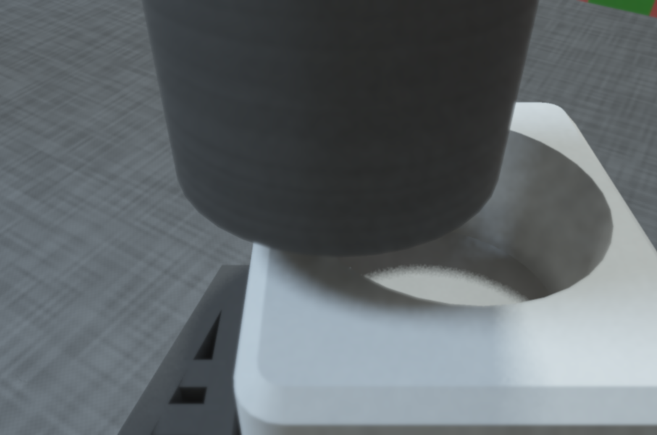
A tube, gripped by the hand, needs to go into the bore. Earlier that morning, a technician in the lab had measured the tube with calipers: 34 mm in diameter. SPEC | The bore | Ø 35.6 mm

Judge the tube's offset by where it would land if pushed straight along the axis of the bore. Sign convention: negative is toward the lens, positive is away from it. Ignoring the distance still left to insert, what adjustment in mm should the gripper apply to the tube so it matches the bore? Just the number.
4
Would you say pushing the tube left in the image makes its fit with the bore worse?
Yes
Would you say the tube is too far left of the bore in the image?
Yes
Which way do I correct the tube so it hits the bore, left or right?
right
